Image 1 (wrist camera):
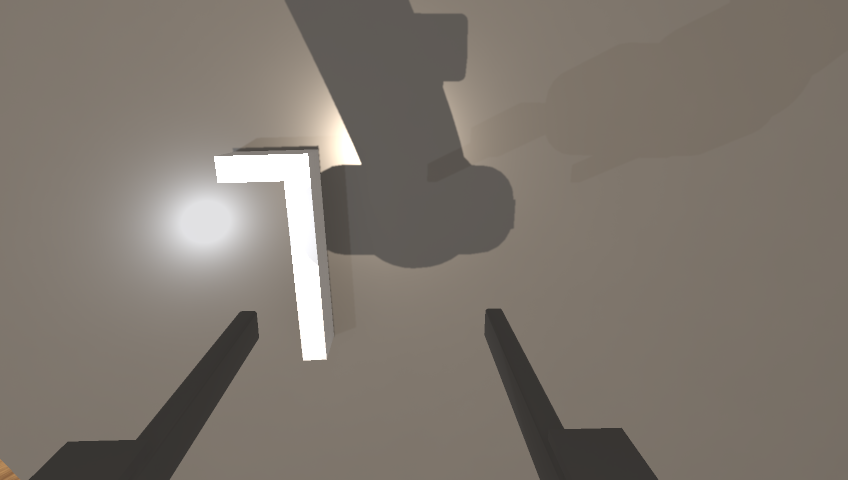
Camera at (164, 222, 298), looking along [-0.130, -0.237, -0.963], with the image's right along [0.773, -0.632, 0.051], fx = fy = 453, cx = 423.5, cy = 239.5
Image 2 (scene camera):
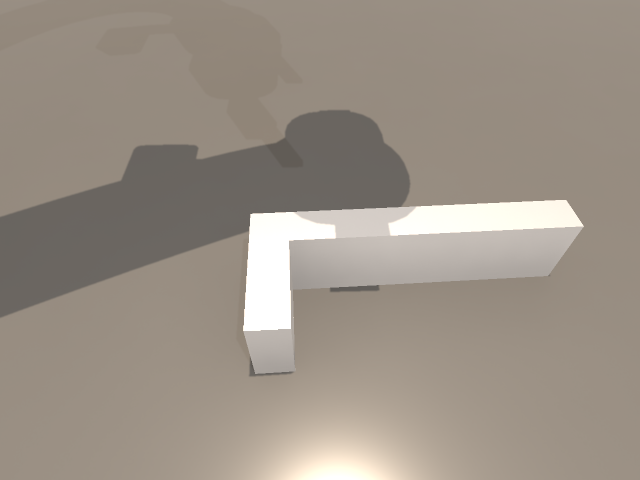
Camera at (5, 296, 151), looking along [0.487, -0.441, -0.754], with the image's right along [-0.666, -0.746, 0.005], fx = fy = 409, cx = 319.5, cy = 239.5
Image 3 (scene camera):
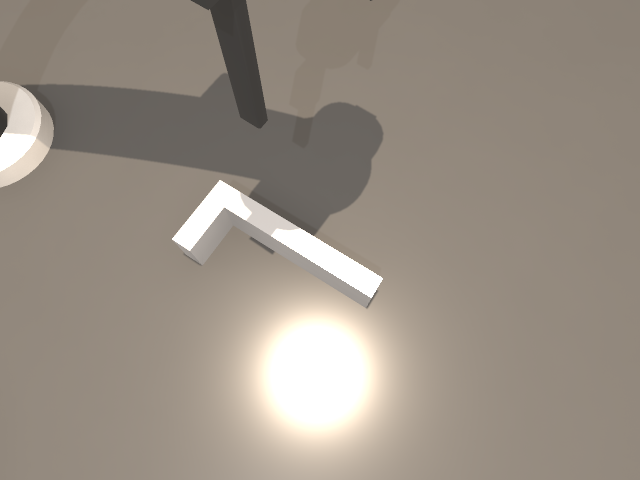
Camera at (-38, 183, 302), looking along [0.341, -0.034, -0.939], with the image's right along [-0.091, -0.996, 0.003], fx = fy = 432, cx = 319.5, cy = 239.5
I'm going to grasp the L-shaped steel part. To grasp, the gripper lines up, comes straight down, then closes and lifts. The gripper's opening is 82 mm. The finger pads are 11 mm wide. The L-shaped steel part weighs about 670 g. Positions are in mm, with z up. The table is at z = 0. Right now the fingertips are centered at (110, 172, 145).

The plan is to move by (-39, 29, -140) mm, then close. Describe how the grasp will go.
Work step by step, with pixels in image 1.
Open fingertips: (248, 233) and (373, 233)
Their height above the table: 5 mm
Way in: clear.
The fingers overlap it by 28 mm from their tips.
Width at the pads: 15 mm
Once gripped, the pads press on it head-on.
Weight: about 670 g
Center of mass: (299, 236), 6 mm horizontally from the middle of where it's gripped
The pads can hold that.
Answer: It's held firmly, and lifts cleanly.

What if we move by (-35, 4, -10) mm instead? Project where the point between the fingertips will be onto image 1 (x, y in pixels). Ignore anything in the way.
(301, 356)

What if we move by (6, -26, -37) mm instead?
(424, 319)

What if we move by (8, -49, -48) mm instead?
(456, 337)

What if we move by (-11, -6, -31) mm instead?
(366, 316)
